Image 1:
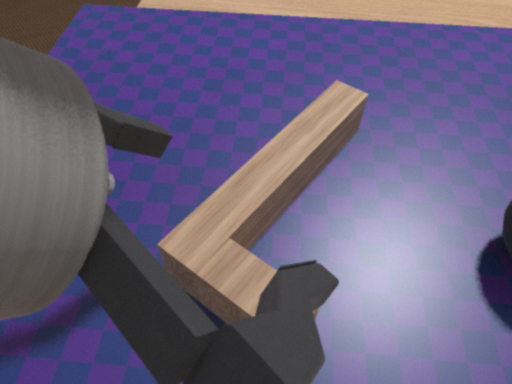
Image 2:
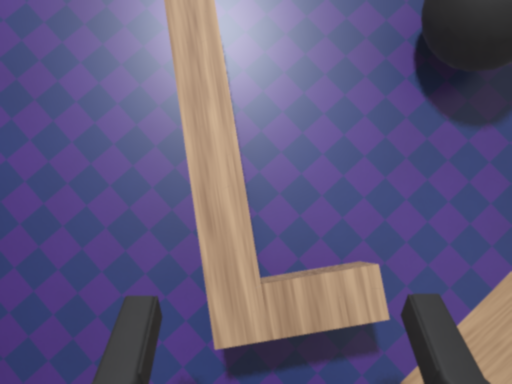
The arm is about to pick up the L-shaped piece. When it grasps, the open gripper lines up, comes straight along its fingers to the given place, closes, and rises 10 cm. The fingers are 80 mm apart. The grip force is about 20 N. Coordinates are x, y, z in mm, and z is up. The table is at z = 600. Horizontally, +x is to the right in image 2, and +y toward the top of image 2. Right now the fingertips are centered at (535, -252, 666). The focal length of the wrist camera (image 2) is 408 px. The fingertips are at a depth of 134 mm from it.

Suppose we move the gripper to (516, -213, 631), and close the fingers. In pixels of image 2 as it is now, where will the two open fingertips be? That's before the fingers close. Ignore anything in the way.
(135, 198) and (323, 198)

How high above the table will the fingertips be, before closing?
31 mm

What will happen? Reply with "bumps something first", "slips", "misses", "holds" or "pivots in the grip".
holds
